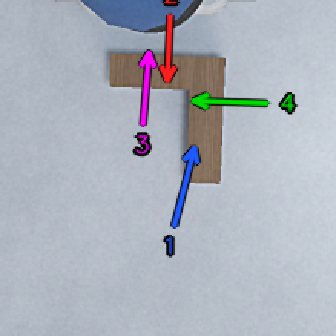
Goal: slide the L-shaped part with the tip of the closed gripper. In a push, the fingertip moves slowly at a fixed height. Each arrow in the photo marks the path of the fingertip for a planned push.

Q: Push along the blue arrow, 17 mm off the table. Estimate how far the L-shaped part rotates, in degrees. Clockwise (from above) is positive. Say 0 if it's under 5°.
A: -10
